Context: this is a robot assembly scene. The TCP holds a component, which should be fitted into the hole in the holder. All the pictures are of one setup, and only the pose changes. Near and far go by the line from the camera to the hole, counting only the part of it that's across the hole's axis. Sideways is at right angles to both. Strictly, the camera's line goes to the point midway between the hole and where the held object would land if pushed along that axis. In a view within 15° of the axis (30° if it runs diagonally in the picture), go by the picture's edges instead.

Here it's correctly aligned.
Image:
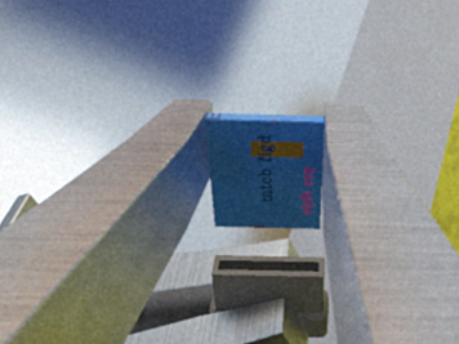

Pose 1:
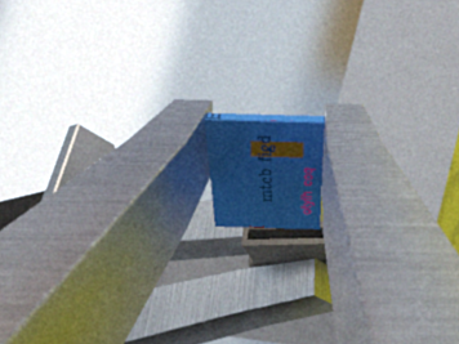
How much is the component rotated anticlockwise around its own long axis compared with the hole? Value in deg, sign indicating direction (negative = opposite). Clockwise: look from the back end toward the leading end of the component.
1
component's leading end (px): x=268, y=224

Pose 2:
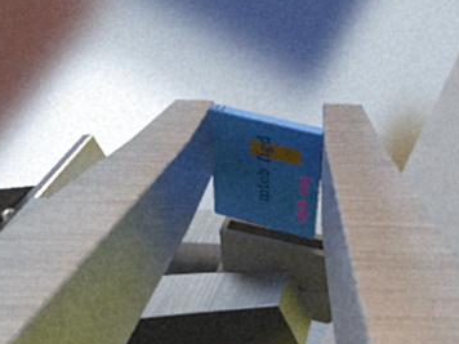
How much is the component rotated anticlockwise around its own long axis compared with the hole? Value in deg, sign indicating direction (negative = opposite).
-1
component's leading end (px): x=264, y=222

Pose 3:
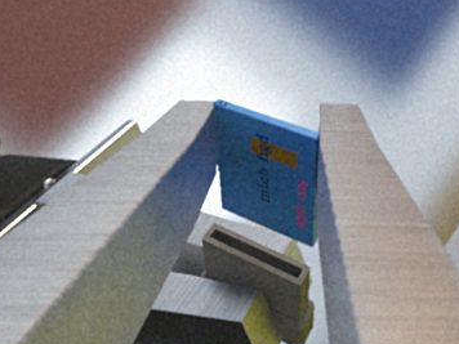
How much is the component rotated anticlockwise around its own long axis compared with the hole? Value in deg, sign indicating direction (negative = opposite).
0
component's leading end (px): x=267, y=224

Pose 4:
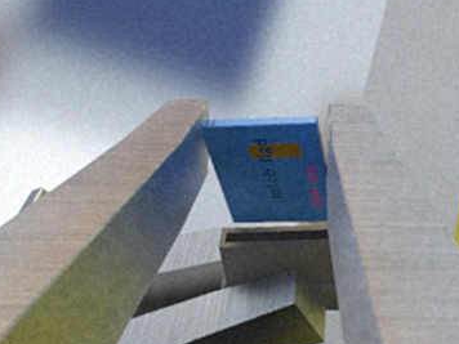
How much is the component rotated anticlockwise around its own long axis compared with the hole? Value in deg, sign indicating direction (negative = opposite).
-5
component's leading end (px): x=284, y=218

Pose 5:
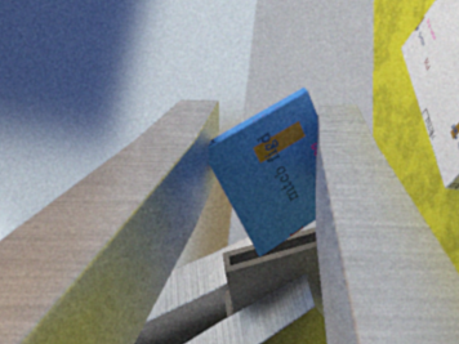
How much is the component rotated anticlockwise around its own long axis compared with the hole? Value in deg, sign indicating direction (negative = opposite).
11
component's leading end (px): x=304, y=223

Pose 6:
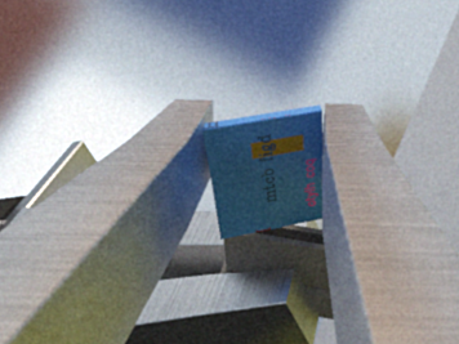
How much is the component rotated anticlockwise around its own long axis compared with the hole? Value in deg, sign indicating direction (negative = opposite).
23
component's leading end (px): x=273, y=225

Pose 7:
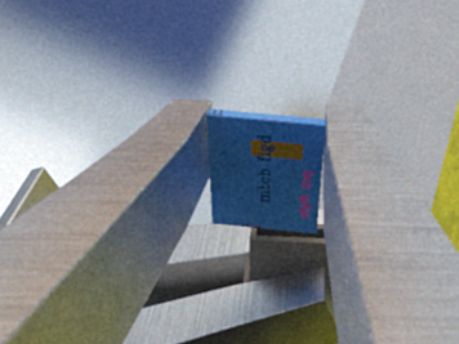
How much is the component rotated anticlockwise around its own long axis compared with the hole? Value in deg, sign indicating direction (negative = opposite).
-4
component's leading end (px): x=265, y=225
